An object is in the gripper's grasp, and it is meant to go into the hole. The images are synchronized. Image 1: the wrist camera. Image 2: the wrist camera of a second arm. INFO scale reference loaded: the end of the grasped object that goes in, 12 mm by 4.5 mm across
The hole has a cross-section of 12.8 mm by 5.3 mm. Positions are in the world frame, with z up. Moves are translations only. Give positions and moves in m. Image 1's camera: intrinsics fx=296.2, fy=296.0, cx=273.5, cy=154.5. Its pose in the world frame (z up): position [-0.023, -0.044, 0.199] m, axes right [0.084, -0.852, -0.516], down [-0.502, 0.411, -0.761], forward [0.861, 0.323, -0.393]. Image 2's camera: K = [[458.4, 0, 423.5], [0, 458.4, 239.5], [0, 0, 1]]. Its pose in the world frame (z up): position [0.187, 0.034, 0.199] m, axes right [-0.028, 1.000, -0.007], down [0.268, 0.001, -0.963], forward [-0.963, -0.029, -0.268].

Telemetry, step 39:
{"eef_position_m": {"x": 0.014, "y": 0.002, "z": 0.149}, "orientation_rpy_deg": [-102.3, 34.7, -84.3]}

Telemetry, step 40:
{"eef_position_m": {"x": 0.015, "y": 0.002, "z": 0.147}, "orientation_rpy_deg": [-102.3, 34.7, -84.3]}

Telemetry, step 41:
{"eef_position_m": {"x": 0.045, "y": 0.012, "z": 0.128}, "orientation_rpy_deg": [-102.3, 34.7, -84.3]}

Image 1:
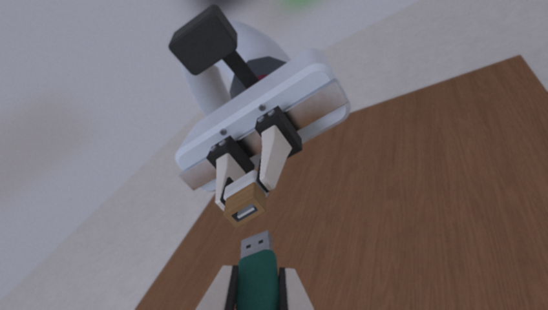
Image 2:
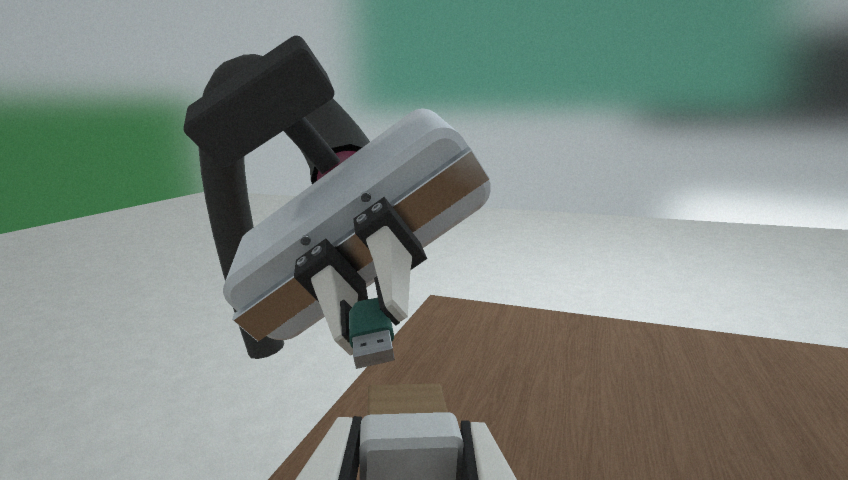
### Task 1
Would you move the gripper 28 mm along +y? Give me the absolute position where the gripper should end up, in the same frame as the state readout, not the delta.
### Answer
{"x": 0.045, "y": 0.040, "z": 0.128}
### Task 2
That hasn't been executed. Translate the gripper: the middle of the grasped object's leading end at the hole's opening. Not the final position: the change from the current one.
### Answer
{"x": 0.021, "y": 0.010, "z": 0.000}
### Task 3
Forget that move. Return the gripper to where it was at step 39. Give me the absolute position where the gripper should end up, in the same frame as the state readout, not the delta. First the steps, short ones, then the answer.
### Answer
Now at {"x": 0.045, "y": 0.012, "z": 0.128}
Move by {"x": -0.031, "y": -0.010, "z": 0.021}
x: 0.045 - 0.031 = 0.014
y: 0.012 - 0.010 = 0.002
z: 0.128 + 0.021 = 0.149
So: {"x": 0.014, "y": 0.002, "z": 0.149}
